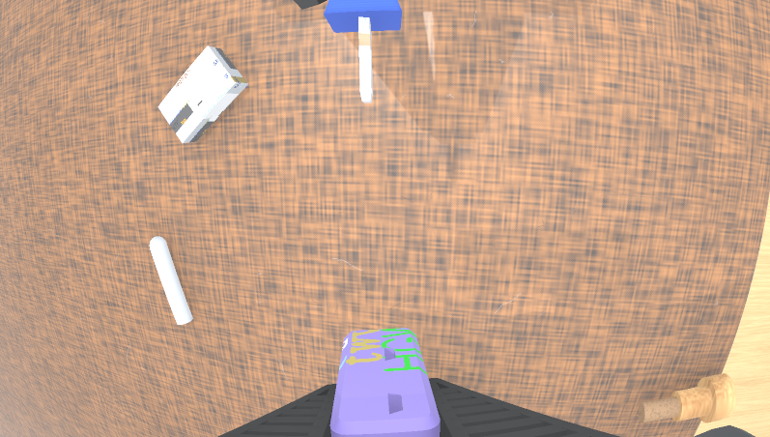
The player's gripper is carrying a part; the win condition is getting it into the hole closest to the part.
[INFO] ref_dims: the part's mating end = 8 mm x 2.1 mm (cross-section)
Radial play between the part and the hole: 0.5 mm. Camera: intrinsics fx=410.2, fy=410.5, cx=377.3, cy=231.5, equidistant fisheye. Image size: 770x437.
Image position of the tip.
(367, 101)
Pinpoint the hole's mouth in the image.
(395, 402)
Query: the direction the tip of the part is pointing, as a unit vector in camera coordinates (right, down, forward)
[0.02, 0.97, 0.24]
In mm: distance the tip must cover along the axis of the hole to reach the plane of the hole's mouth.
64.5 mm
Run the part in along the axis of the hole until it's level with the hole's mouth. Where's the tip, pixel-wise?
(384, 406)
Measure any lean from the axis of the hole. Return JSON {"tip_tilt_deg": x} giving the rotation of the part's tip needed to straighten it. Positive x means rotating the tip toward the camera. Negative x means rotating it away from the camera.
{"tip_tilt_deg": 7}
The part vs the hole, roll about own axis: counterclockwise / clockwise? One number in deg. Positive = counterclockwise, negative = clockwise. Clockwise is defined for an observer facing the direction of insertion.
-3
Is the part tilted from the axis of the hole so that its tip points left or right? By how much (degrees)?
Left, 2 deg
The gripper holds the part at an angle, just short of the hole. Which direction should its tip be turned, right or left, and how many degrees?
Right, 2 degrees
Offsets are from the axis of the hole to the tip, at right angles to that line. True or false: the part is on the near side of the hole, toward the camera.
True
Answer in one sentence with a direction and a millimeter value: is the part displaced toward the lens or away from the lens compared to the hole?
It is displaced 1.5 mm toward the lens.
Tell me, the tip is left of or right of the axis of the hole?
Left
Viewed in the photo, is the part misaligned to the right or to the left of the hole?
Left
